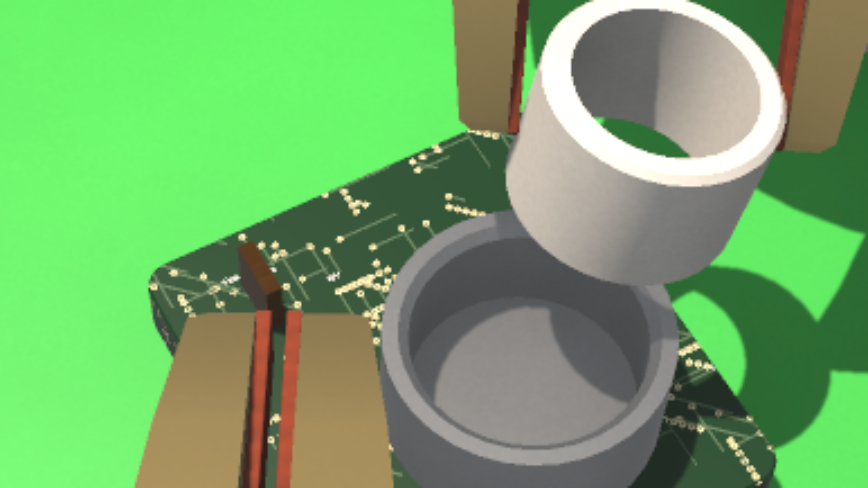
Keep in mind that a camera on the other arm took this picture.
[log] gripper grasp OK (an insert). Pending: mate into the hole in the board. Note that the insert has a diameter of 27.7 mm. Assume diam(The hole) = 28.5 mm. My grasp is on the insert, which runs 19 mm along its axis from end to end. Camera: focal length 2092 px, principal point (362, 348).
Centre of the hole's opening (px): (529, 332)
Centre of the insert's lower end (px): (621, 188)
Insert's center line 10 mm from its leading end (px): (644, 134)
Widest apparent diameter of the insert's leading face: 237 px
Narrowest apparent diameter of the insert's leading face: 177 px
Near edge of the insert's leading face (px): (609, 281)
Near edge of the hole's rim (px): (512, 438)
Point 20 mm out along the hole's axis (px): (542, 238)
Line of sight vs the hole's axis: 31.2 degrees
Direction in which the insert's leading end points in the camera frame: [-0.16, 0.55, 0.82]
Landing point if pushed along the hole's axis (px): (613, 232)
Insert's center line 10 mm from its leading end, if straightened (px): (630, 138)

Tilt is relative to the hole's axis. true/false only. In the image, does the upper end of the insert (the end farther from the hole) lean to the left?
false

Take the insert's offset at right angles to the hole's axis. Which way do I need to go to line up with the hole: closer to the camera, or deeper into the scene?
Closer to the camera.

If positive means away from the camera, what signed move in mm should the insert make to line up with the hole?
-16 mm

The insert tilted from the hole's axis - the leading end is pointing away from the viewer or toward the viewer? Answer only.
Toward

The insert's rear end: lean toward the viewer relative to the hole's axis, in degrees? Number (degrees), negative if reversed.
-5.1

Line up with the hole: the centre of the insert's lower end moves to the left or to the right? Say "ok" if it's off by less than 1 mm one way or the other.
Left
